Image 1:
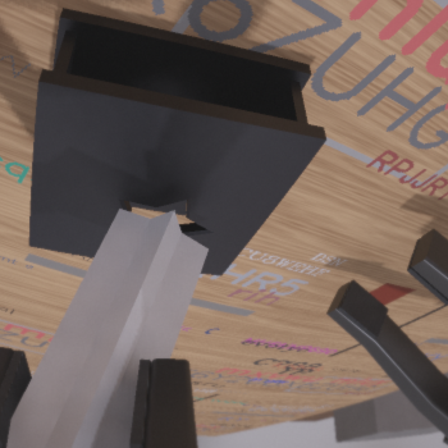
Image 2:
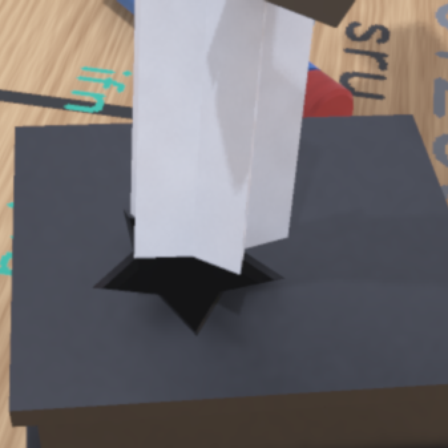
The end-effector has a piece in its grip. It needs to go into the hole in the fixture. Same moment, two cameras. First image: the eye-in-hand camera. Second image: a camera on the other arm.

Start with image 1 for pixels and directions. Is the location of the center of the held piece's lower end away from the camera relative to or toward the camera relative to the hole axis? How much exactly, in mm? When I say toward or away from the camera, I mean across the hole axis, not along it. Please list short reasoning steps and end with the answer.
Image 1: leading end at (160, 237), hole at (158, 224)
Image 2: leading end at (202, 235), hole at (186, 260)
Let g be the gap along the axis, d the offset away from image 1's camera, and s the offset to the right in image 1
s ≈ 0.5 mm
In image 1 it looks 3.5 mm out along the axis: 0.86 g + 0.51 d = 3.5
In image 2 it looks 2.5 mm across the axis (right is positive): -0.95 d + 0.32 s = 2.5
Solving: g = 5.5 mm, d = -2.5 mm
So: 2.5 mm toward

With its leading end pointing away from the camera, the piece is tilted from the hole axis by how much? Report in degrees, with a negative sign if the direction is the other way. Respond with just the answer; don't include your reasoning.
7

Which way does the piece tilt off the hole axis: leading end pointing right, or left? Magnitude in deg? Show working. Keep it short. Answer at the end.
Leading end at (160, 237)
50 mm back along its center line: (90, 396)
If it were straight, that would be at (153, 414)
The difference has a component of 62.3 px left
At about 4.31 px/mm, that's 62.3 / 4.31 = 14.5 mm
Its back end leans asin(14.5 / 50) = 17° that way, so its leading end points right
So: 17° right

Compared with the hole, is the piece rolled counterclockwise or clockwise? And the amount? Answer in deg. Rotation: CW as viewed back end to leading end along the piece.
17° counterclockwise
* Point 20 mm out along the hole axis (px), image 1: (156, 287)
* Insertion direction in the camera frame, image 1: [0.00, -0.72, 0.69]
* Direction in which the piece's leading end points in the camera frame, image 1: [0.28, -0.58, 0.76]
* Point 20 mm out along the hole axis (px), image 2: (189, 165)
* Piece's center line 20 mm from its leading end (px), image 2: (210, 115)
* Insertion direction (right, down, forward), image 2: [-0.05, 0.62, 0.79]
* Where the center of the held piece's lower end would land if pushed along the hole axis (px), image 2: (201, 260)
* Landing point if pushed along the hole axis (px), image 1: (160, 220)
